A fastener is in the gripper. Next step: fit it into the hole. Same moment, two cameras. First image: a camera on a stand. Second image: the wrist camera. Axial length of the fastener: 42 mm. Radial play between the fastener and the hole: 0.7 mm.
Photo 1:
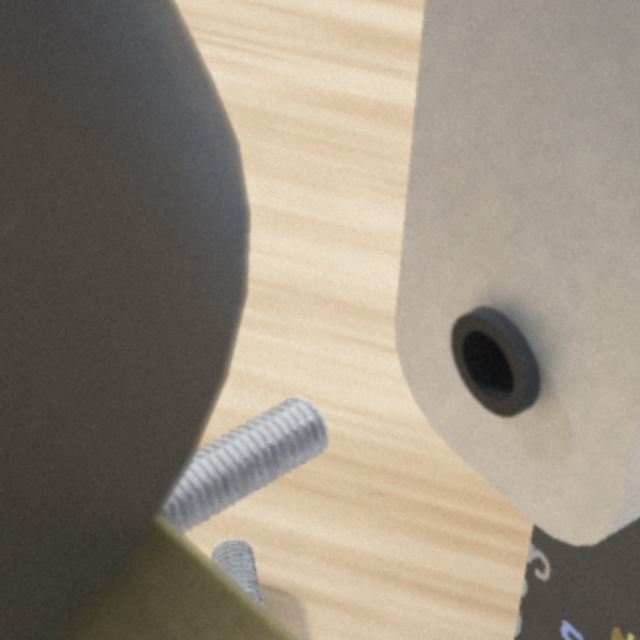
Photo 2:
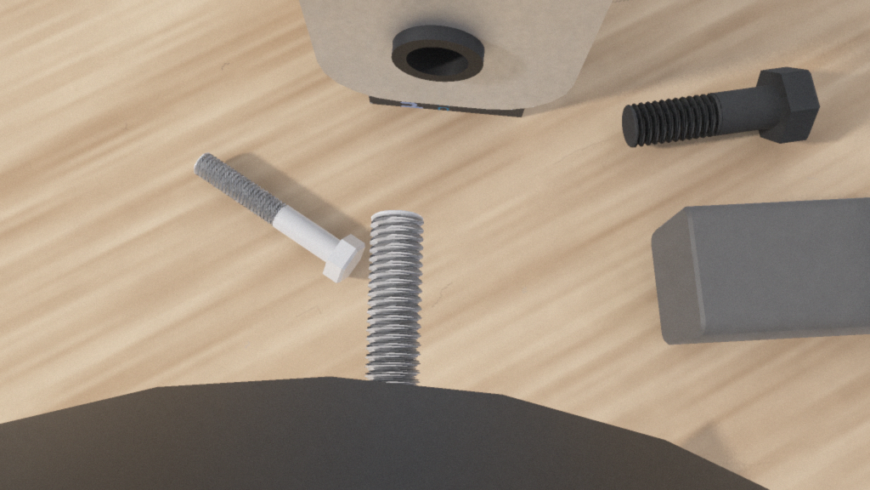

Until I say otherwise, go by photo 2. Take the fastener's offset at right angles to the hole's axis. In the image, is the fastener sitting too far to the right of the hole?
No
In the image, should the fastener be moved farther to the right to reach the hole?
Yes
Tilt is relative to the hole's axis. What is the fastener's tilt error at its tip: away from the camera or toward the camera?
The tip is off by 3° away from the camera.
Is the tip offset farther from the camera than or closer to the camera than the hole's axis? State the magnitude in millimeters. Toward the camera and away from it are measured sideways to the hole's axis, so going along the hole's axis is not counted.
closer, 1 mm
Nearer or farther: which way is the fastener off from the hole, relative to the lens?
Nearer
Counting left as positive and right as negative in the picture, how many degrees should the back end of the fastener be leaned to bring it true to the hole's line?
4°
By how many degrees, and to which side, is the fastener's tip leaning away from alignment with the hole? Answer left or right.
4 degrees, left
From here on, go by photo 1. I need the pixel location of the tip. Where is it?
[308, 423]
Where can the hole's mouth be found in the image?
[487, 366]
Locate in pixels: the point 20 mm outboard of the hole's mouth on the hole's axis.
[322, 454]
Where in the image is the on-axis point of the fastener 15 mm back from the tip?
[181, 496]
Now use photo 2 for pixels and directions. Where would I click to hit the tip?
[397, 217]
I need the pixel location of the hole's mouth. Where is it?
[437, 61]
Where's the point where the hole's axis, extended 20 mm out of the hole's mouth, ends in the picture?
[421, 226]
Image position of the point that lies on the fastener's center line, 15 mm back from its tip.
[393, 354]
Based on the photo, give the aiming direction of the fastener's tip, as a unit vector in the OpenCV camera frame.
[0.02, -0.97, 0.26]
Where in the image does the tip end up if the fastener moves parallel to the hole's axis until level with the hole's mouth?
[414, 53]
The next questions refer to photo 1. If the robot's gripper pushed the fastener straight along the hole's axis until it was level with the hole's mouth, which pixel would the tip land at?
[471, 338]
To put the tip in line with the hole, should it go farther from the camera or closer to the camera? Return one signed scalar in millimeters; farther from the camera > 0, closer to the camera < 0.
0
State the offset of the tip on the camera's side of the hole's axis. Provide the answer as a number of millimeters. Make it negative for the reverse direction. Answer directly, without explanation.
0
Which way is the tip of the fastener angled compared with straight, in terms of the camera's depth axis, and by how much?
Away from the camera, 5°
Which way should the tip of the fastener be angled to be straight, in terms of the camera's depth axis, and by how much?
Toward the camera, 5°
